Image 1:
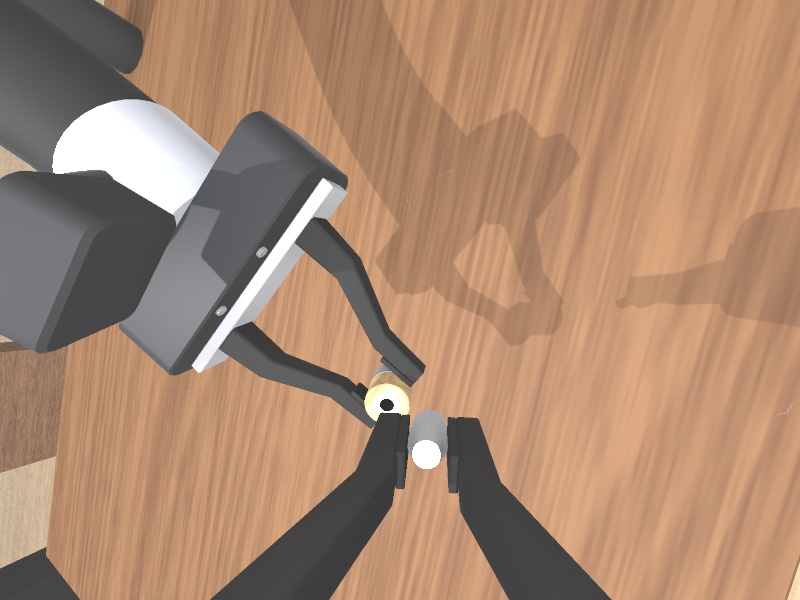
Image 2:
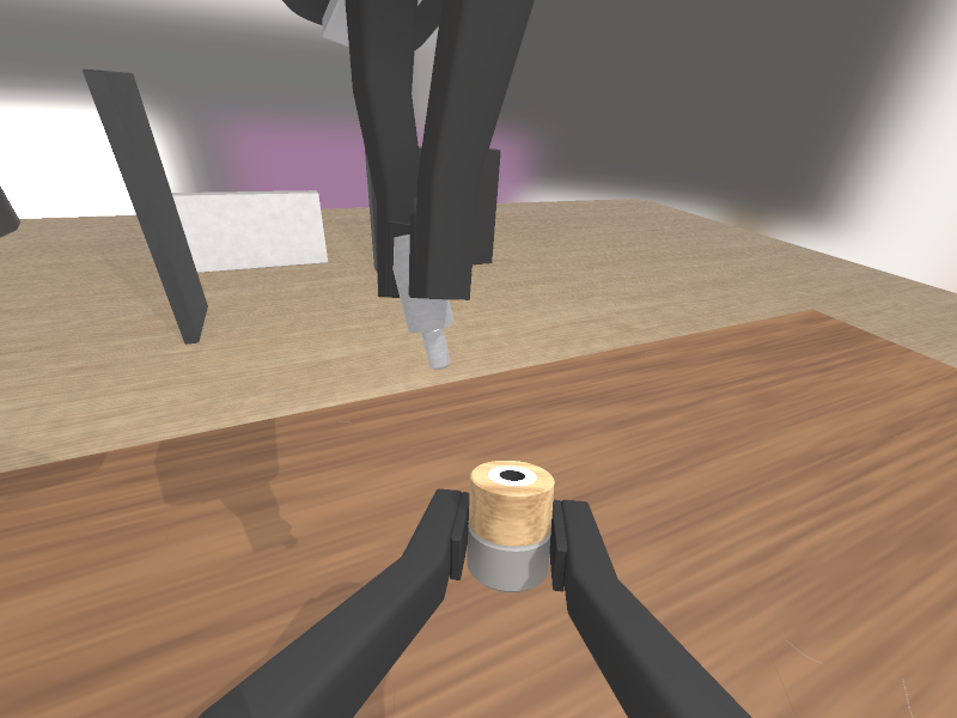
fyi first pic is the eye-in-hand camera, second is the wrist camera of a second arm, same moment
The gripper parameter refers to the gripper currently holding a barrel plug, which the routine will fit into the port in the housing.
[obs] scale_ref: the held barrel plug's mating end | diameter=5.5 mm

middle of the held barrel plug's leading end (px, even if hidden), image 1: [430, 418]
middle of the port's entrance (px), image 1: [386, 405]
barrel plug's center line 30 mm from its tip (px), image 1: [426, 449]
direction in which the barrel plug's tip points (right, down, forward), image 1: [0.12, 0.05, 0.99]
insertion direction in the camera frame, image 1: [0.10, -0.23, 0.97]
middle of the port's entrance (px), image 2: [512, 475]
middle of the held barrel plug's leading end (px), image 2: [440, 367]
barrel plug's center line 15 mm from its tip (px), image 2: [427, 310]
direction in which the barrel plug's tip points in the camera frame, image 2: [0.19, 0.93, 0.30]
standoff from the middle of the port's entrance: 24.0 mm
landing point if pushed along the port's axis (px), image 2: [437, 456]
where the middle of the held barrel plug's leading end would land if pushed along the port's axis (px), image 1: [430, 386]

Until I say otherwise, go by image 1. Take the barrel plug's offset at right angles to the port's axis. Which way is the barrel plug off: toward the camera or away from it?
Toward the camera, 12.4 mm.

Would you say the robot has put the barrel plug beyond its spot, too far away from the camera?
No

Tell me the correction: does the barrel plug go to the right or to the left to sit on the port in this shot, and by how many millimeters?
To the left, 17.7 millimeters

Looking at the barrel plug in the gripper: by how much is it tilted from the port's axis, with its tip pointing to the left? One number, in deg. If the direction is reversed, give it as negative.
-3

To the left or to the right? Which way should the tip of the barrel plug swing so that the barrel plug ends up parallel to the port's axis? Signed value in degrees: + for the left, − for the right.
3

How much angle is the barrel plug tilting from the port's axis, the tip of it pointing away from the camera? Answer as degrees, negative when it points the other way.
16

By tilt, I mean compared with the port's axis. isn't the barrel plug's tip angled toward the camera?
no

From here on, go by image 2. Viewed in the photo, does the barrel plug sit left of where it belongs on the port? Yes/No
Yes

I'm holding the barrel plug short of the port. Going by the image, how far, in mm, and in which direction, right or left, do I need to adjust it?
18.9 mm, right
